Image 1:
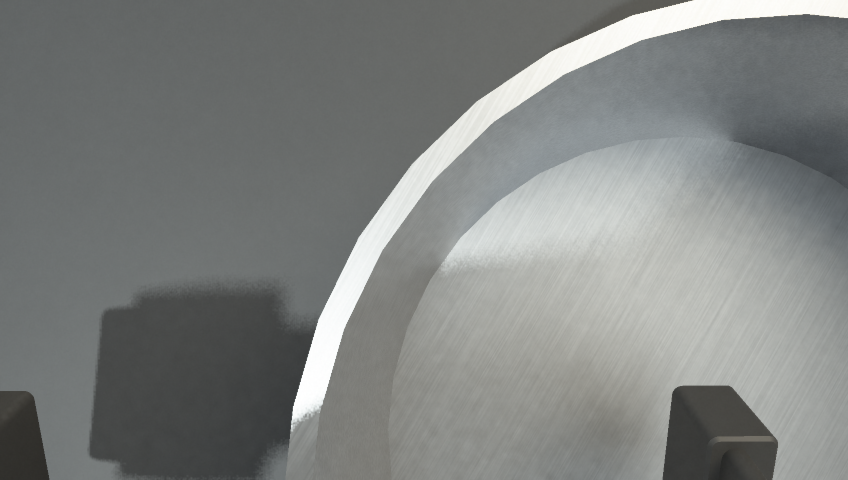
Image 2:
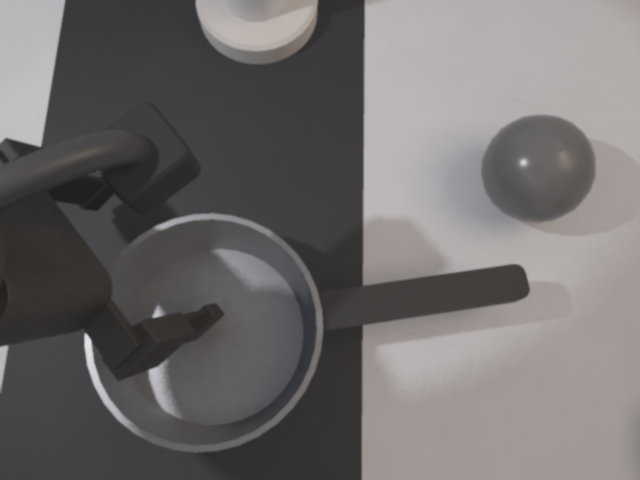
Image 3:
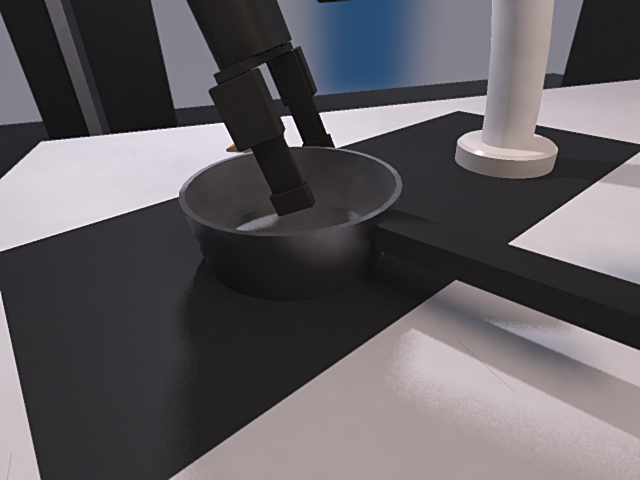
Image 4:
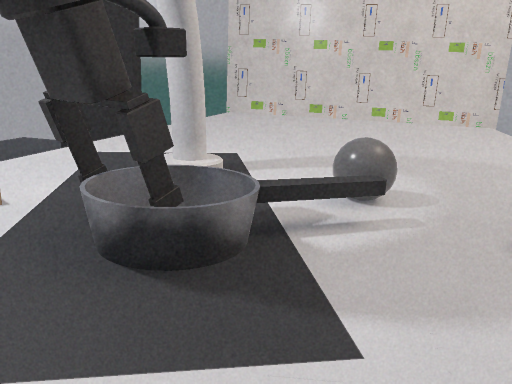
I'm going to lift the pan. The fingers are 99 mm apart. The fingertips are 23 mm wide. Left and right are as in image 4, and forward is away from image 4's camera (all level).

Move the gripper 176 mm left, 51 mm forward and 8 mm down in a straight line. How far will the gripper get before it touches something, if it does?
About 45 mm
